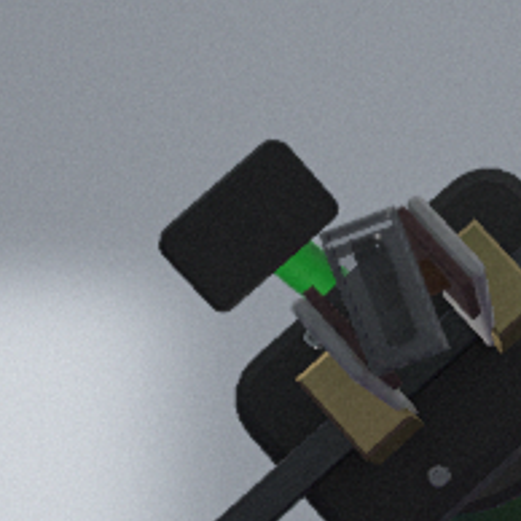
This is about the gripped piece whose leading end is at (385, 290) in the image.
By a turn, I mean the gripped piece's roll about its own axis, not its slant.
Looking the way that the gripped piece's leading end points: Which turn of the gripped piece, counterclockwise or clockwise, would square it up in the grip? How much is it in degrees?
Clockwise, 21°
